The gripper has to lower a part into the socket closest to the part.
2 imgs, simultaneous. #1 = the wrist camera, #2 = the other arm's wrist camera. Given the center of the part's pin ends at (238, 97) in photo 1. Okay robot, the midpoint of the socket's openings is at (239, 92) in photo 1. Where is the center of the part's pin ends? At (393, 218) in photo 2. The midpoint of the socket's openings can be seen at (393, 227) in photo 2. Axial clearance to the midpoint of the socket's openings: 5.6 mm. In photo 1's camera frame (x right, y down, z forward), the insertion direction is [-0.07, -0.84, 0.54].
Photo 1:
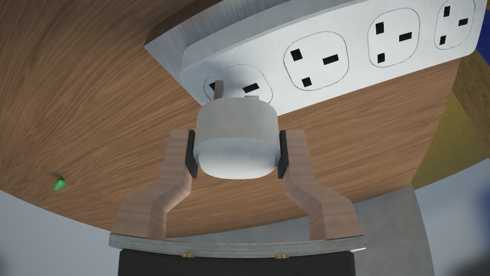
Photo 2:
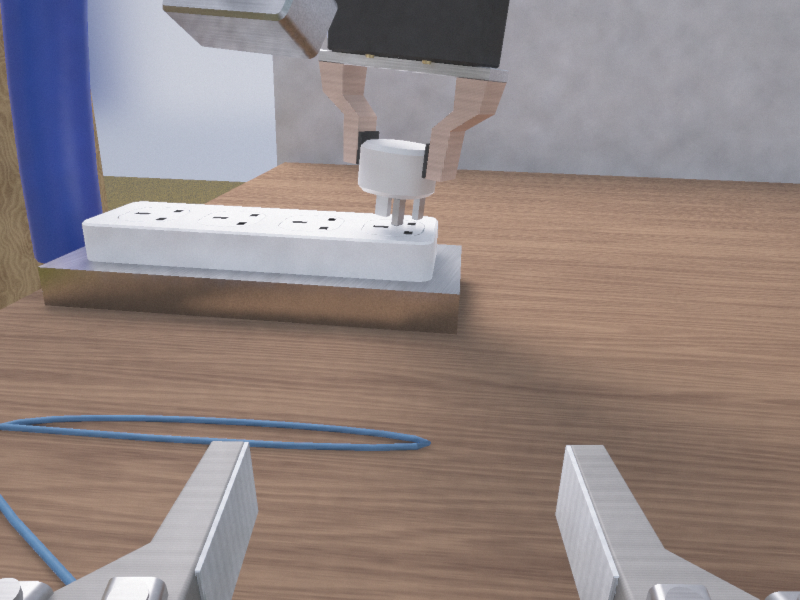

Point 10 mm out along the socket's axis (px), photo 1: (240, 105)
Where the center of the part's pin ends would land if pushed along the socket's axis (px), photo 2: (393, 228)
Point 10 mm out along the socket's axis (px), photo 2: (394, 210)
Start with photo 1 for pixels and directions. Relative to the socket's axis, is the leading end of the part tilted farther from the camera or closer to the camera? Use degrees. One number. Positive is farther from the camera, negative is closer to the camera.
-2
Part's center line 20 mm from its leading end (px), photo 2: (397, 183)
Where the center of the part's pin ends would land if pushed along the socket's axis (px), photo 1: (237, 90)
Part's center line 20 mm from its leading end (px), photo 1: (237, 126)
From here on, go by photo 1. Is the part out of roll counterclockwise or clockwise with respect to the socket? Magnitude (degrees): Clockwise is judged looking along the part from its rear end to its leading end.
26° clockwise
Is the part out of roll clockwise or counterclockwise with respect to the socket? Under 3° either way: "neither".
Clockwise
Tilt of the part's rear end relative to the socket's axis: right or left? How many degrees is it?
4° left
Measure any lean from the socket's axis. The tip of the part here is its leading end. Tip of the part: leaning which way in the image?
Right
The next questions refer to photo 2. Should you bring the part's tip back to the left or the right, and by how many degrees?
The right, 4°
